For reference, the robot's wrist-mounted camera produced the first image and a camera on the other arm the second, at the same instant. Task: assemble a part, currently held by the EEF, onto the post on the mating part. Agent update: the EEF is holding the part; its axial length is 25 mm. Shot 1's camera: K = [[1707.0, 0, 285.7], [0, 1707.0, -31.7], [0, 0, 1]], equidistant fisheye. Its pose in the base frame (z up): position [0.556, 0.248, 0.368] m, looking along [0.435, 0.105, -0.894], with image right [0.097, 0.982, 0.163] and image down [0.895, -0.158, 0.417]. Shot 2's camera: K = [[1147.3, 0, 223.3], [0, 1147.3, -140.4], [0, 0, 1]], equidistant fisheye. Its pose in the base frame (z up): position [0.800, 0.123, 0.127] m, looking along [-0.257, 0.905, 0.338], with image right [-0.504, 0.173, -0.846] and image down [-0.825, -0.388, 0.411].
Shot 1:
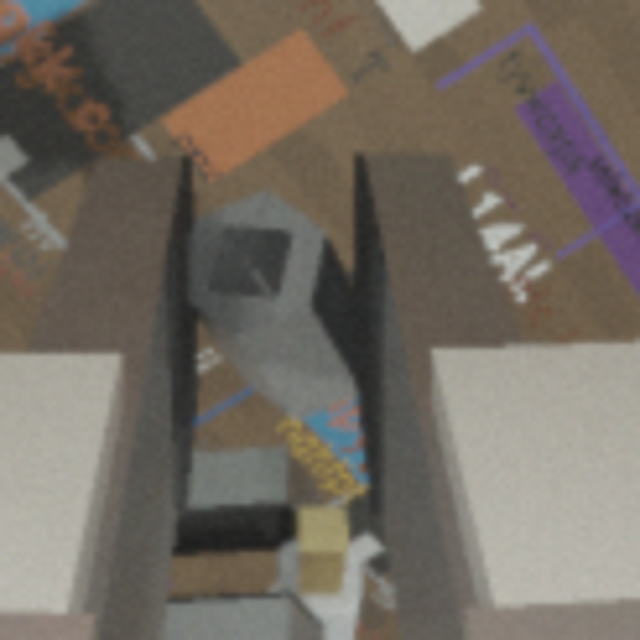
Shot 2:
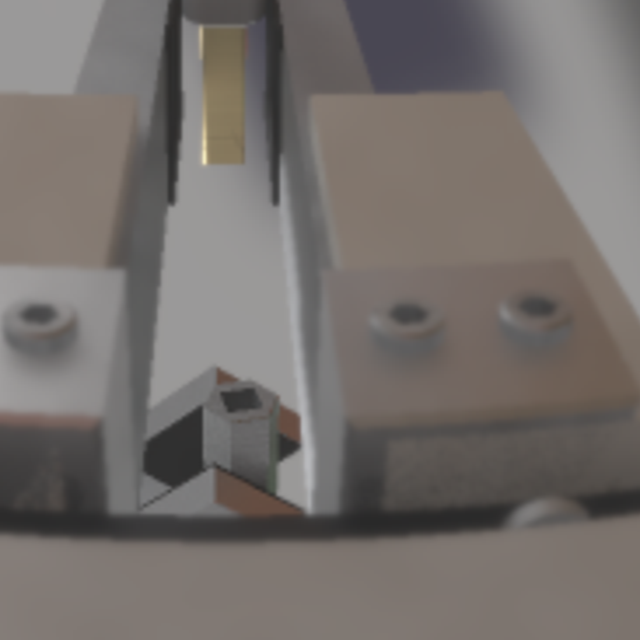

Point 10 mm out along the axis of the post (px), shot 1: (325, 509)
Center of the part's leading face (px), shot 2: (241, 400)
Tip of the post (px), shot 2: (223, 152)

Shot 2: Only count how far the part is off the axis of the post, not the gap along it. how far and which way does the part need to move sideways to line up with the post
3 mm left

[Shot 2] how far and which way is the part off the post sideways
3 mm right

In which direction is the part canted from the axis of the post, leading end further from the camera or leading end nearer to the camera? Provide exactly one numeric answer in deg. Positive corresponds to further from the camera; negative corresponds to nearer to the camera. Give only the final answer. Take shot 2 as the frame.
13

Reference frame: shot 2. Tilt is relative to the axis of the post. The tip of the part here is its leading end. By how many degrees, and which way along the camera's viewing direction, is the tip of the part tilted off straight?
13° away from the camera
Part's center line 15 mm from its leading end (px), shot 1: (276, 301)

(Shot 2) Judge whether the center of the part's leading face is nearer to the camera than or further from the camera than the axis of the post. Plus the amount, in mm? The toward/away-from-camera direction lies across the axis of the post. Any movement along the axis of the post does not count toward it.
2 mm nearer

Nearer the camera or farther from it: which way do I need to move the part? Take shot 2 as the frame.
Farther from it.

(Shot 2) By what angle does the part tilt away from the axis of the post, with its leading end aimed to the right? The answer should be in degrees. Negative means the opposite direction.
-1
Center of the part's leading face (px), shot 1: (310, 356)
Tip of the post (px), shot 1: (323, 529)
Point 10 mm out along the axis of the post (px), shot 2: (223, 200)
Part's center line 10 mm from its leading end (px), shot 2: (241, 440)
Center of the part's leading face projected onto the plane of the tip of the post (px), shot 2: (244, 161)
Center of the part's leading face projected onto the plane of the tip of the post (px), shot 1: (305, 506)

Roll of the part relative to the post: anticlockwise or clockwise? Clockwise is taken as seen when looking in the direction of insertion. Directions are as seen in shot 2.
Clockwise
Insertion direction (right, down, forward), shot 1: [0.00, 0.56, 0.83]
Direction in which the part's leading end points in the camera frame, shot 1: [0.23, 0.54, 0.81]
